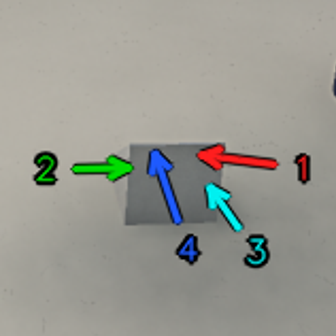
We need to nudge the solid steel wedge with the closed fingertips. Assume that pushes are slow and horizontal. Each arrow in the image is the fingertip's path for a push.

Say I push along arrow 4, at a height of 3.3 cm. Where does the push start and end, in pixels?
From (177, 220) to (155, 153)

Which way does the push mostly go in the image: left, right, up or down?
up

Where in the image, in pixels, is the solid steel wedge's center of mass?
(164, 175)

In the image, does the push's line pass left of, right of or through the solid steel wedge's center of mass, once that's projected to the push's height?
Left of it

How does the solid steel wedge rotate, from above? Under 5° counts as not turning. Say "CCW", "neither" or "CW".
CW
